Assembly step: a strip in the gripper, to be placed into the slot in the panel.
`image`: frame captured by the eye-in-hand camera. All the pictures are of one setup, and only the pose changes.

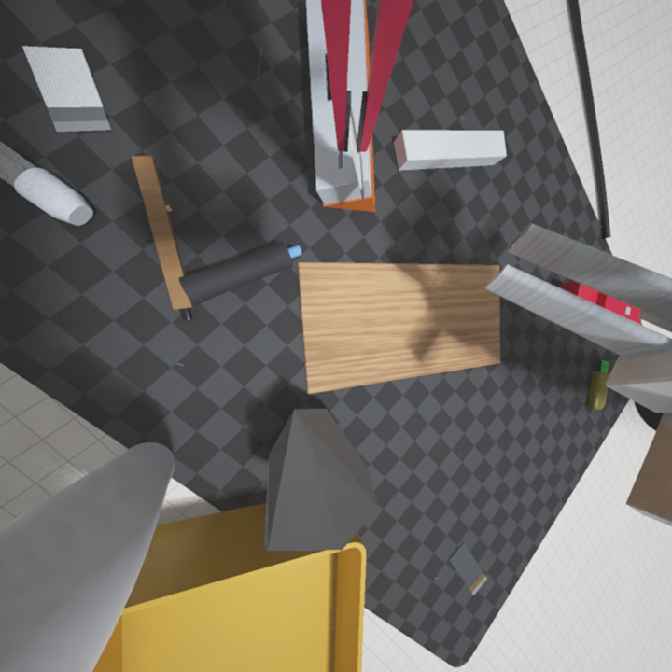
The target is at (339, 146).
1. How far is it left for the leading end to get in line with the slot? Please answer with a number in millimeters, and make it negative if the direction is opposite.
6.8
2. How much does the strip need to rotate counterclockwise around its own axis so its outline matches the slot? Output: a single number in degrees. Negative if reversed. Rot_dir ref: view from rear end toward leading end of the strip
-2
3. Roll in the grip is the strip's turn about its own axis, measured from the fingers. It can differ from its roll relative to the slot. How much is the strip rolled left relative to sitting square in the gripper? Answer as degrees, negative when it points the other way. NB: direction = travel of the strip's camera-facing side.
-6
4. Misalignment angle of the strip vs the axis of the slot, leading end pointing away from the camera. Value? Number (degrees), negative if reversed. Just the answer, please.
-3
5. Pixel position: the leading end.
(362, 181)
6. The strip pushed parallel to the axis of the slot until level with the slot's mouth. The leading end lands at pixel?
(362, 182)

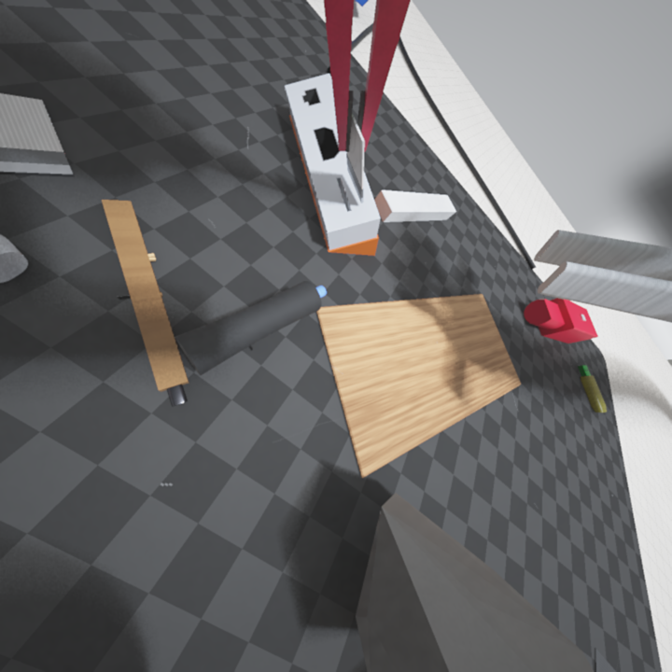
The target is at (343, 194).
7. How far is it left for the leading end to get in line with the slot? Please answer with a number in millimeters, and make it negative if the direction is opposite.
6.0
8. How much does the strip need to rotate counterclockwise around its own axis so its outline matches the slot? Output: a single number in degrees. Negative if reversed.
-5
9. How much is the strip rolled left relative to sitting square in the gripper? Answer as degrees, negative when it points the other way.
-22
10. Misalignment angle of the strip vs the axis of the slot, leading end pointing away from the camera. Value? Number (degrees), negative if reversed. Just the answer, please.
7
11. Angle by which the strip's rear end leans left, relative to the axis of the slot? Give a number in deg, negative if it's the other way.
3
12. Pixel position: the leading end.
(355, 186)
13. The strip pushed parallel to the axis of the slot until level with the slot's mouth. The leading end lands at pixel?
(355, 191)

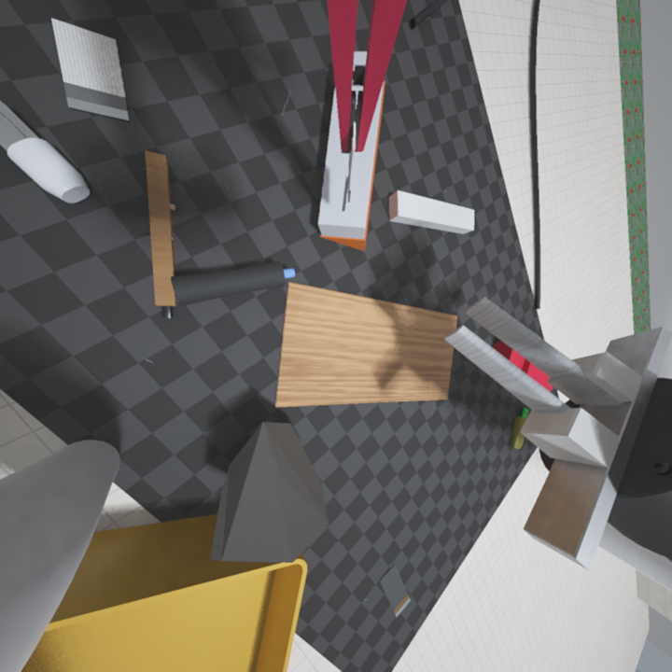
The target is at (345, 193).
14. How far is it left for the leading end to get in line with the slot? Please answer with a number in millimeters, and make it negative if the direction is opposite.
2.7
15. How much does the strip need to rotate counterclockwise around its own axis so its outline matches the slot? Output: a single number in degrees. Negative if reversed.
-6
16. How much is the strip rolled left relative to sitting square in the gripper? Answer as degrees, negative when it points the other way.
0
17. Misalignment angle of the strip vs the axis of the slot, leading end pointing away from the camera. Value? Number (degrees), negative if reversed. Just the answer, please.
1
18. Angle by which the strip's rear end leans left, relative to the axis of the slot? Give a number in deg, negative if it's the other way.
-6
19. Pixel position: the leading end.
(349, 182)
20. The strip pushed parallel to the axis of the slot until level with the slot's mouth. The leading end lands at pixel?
(350, 203)

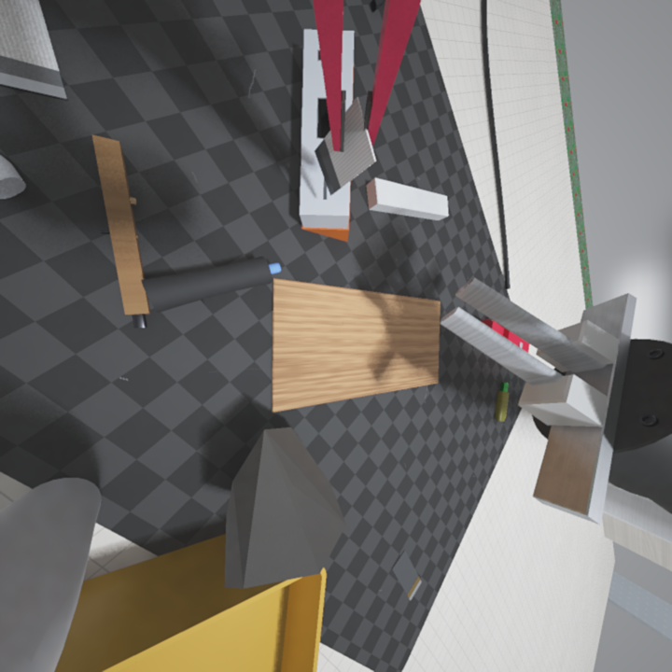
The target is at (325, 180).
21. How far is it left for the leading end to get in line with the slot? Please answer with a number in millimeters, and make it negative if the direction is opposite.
-0.7
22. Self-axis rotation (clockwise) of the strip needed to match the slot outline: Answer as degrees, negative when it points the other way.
31
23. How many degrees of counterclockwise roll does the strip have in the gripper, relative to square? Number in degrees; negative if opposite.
29
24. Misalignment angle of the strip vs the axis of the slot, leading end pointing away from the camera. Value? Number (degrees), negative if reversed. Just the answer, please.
10
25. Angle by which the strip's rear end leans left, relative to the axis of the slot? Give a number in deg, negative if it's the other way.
-31
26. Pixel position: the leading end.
(323, 173)
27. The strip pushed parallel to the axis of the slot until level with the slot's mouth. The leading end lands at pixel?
(324, 192)

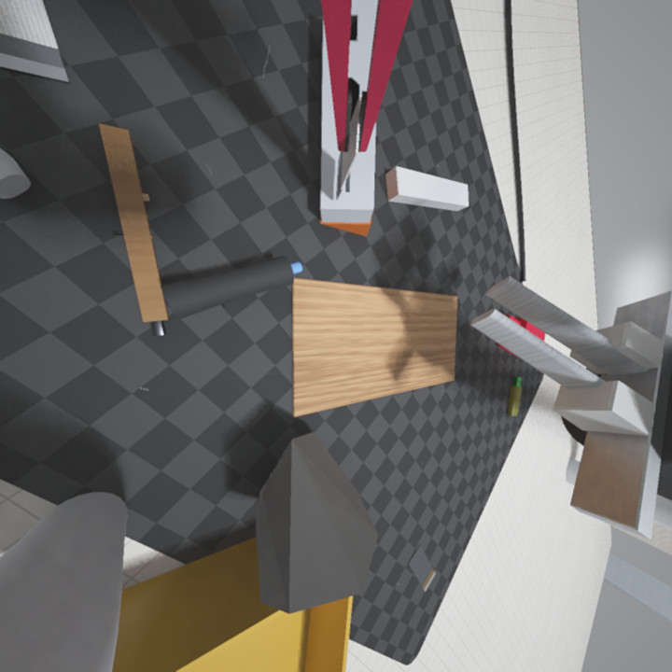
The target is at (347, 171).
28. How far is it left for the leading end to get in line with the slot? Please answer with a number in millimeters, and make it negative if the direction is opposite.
-5.0
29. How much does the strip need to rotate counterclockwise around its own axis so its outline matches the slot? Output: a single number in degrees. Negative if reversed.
2
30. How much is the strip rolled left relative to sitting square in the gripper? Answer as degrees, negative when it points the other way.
2
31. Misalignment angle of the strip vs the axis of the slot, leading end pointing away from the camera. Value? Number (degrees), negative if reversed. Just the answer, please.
1
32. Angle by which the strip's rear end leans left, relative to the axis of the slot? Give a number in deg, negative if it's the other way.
-13
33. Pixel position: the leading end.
(337, 179)
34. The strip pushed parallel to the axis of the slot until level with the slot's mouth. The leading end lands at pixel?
(337, 183)

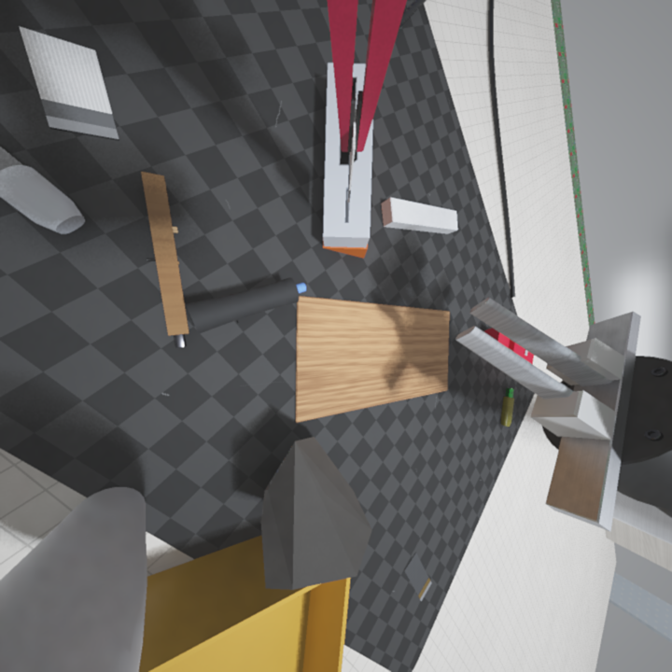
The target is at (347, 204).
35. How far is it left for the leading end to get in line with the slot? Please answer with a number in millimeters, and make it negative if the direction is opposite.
0.0
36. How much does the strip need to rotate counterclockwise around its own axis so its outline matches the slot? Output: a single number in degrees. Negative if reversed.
0
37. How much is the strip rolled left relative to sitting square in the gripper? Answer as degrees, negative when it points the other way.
0
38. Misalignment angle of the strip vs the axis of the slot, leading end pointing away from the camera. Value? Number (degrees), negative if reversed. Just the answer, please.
0
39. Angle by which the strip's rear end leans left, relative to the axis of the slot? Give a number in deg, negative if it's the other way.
0
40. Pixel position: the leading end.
(349, 182)
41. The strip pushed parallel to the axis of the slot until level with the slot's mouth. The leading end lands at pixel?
(347, 204)

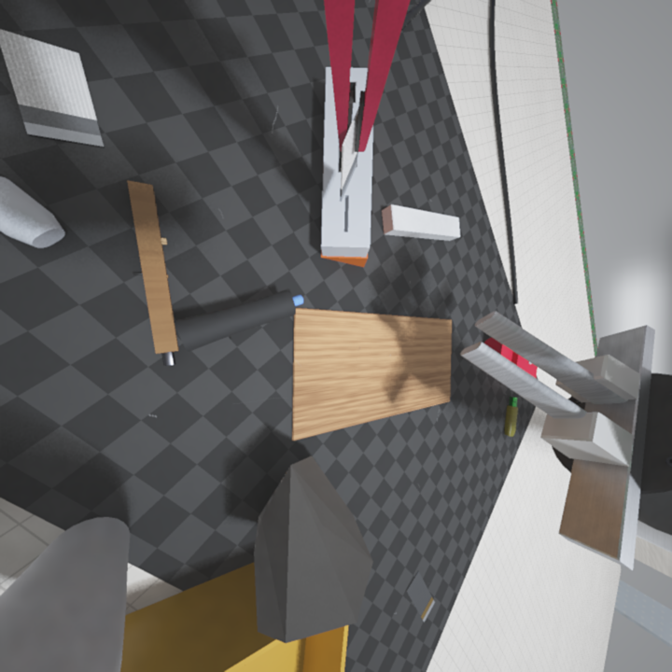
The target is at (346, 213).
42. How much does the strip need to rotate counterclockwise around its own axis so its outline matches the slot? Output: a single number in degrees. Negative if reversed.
21
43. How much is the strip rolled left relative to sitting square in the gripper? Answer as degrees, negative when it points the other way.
21
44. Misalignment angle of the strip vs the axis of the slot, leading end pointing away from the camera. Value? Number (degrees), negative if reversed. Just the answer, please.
0
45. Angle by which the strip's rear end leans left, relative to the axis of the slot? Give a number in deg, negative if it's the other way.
0
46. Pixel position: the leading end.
(347, 183)
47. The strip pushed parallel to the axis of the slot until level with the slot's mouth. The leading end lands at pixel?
(346, 199)

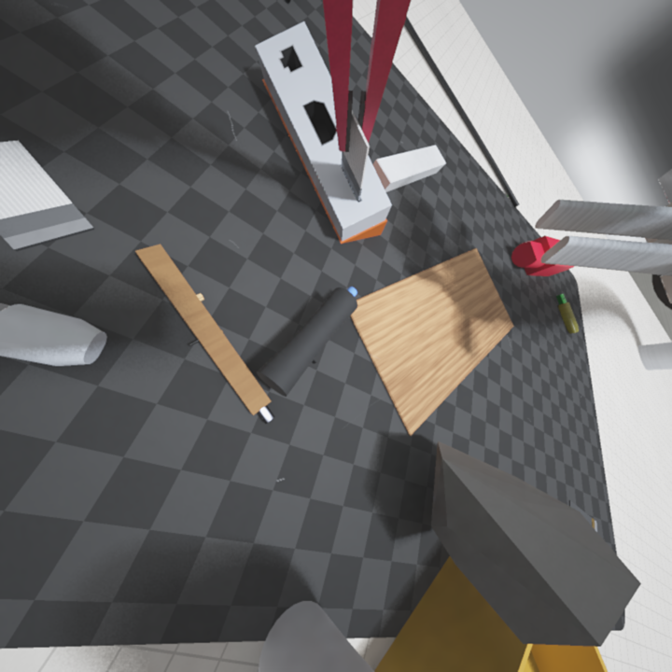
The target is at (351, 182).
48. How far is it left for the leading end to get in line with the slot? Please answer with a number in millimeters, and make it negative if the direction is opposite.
-0.2
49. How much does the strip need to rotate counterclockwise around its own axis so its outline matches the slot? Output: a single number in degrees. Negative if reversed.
0
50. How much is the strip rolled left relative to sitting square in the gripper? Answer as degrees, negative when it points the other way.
-27
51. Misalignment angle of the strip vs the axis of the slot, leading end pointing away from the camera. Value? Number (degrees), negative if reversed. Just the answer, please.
0
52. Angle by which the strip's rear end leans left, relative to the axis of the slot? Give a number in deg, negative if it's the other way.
0
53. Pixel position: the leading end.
(350, 182)
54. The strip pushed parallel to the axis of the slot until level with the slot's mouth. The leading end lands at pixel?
(350, 183)
